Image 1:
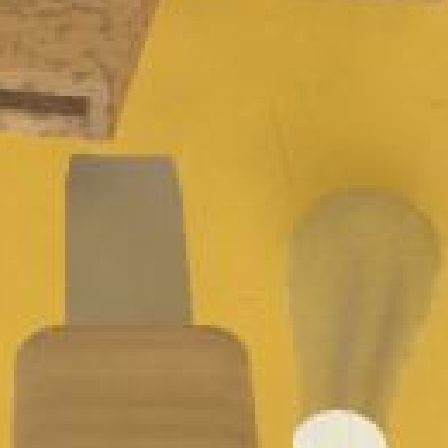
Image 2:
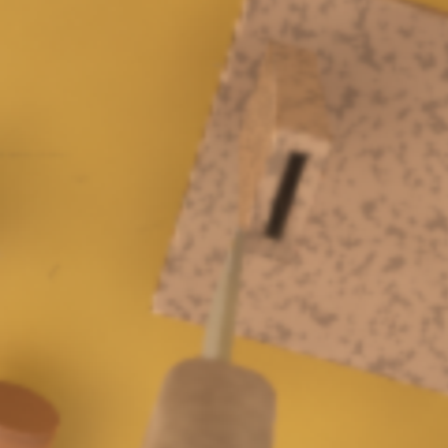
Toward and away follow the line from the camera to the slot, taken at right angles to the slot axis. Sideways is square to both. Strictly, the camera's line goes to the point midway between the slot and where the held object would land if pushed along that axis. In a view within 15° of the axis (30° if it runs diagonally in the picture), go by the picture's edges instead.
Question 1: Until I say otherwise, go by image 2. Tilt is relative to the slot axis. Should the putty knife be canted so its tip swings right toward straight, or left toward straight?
Left
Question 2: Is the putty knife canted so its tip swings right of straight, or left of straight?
Right
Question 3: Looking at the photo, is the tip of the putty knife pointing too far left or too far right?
It's pointing too far right.
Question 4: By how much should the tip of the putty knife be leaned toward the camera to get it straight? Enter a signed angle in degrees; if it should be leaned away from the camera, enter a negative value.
-10°
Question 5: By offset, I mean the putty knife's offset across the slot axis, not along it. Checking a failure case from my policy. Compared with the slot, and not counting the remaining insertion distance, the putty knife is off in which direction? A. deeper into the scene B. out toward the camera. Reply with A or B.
A
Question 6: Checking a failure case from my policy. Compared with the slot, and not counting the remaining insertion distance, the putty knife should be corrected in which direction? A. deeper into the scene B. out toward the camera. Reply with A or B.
B
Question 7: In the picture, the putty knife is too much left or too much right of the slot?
Too much left
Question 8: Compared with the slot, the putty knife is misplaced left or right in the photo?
Left
